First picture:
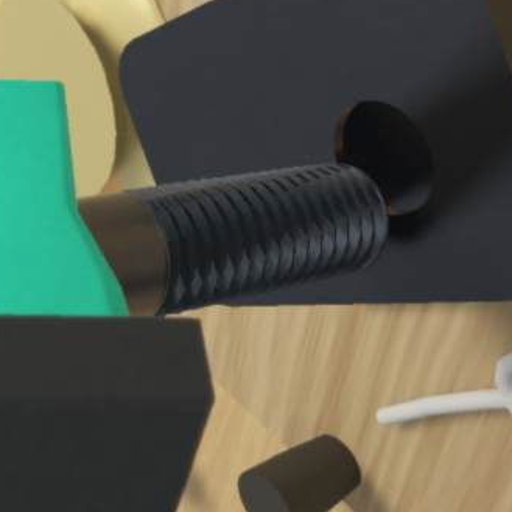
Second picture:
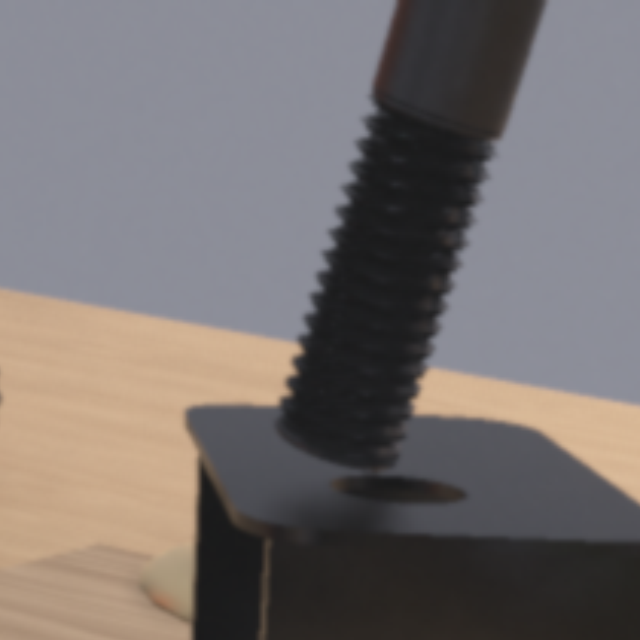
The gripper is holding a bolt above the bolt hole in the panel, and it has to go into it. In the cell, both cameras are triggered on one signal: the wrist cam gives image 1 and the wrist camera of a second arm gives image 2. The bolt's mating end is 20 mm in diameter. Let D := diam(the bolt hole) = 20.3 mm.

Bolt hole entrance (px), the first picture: (381, 158)
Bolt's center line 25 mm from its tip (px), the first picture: (241, 235)
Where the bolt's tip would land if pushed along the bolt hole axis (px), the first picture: (359, 209)
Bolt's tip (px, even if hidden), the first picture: (342, 217)
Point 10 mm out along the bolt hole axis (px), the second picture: (404, 420)
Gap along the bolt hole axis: 4.2 mm
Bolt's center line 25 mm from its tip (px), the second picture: (384, 284)
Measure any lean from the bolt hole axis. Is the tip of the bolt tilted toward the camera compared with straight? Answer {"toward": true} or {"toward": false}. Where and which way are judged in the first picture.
{"toward": false}
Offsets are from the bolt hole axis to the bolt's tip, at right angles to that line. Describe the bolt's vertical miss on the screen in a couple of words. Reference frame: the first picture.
Too far down
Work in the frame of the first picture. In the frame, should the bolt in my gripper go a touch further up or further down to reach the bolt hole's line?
up
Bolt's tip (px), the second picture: (334, 445)
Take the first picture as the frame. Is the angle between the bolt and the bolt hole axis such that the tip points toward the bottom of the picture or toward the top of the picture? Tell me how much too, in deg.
10 degrees down
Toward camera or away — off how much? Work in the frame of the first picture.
10.3 mm away from the camera.
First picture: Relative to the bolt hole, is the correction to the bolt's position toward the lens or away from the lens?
Toward the lens
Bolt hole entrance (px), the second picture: (398, 489)
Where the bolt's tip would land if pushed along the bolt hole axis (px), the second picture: (332, 473)
